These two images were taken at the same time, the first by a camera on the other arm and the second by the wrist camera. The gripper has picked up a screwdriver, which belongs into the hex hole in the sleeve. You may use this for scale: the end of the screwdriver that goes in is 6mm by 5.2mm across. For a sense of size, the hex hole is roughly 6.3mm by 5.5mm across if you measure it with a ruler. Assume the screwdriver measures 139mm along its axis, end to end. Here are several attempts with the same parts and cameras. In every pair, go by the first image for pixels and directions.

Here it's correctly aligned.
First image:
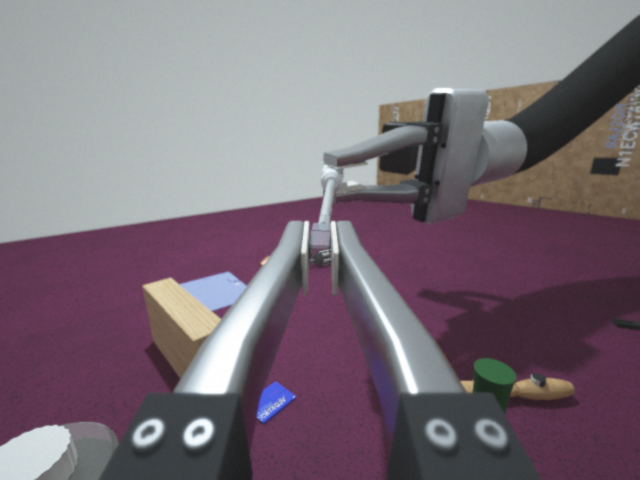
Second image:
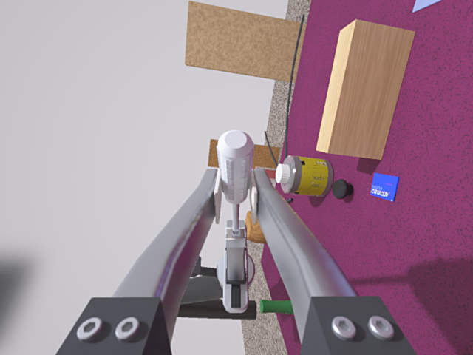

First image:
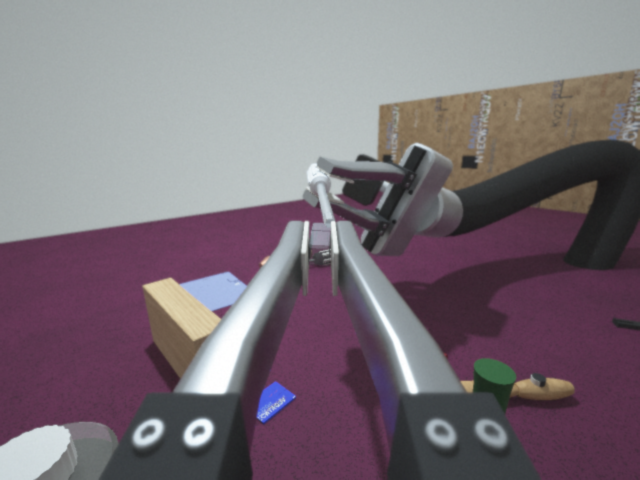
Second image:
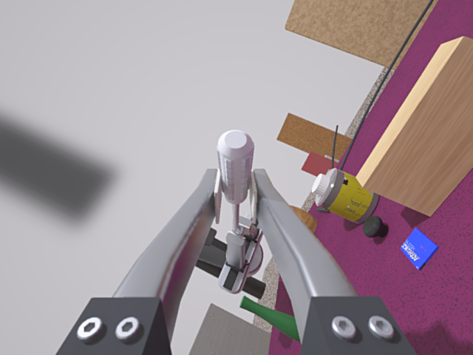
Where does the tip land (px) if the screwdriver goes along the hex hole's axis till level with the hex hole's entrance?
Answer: (328, 232)
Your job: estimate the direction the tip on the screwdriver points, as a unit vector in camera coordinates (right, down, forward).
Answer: [0.06, 0.39, -0.92]

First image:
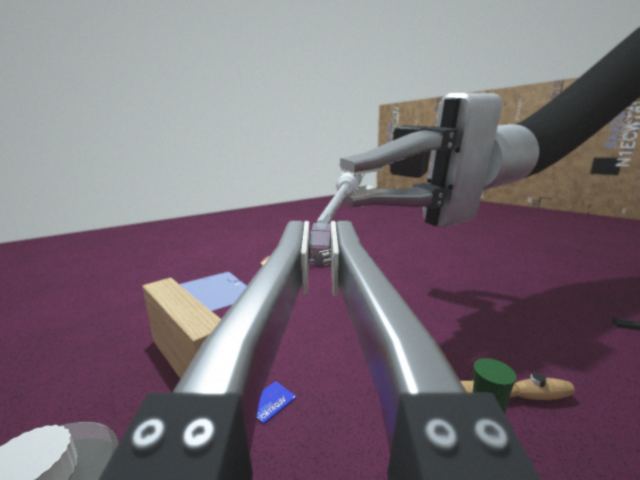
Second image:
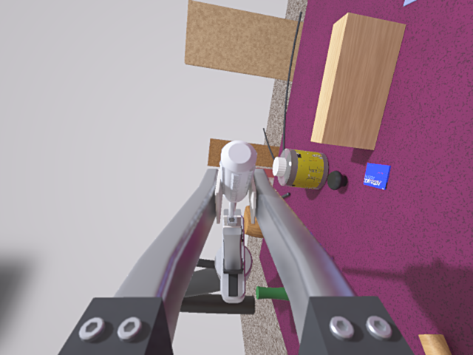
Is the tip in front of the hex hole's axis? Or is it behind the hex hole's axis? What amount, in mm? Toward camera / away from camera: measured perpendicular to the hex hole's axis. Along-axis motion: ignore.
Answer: 0 mm
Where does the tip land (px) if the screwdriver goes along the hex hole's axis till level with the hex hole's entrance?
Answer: (320, 231)
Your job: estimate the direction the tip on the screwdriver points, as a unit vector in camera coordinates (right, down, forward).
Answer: [-0.23, 0.39, -0.89]

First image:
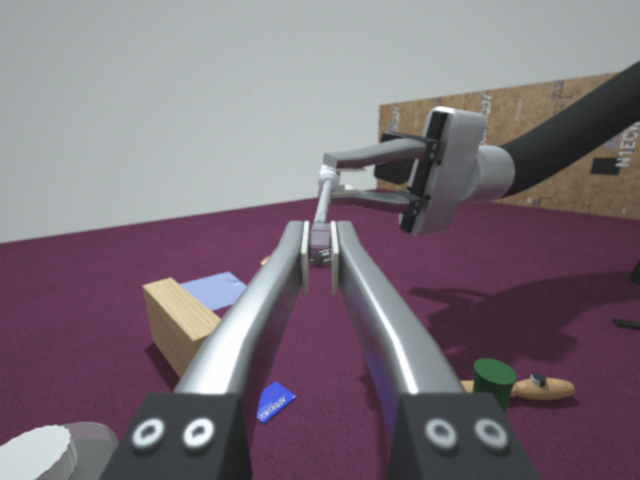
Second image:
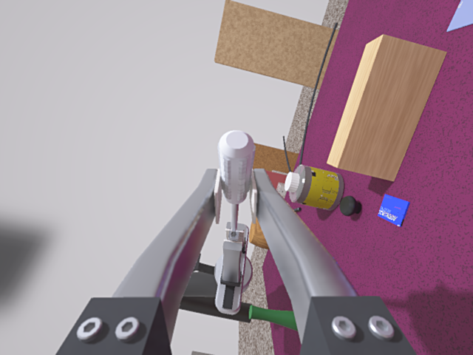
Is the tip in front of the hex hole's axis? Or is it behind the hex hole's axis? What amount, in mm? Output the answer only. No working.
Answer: 0 mm
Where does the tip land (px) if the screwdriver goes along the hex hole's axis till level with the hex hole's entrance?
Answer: (317, 232)
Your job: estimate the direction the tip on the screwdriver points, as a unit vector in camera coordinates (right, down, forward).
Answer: [-0.08, 0.43, -0.90]

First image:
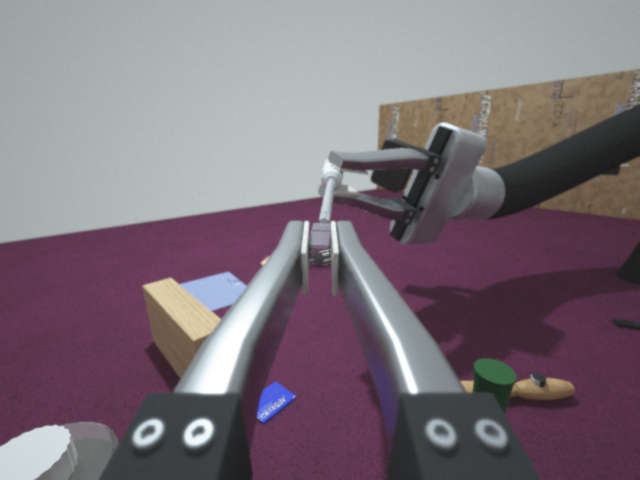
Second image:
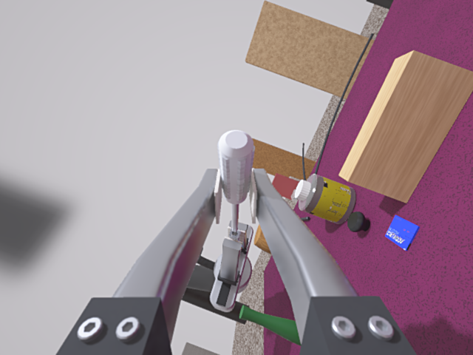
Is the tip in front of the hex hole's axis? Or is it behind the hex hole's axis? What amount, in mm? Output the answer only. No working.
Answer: 0 mm
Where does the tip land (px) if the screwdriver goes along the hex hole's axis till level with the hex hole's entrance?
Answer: (322, 232)
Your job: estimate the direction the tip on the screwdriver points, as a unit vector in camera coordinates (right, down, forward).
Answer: [-0.08, 0.43, -0.90]
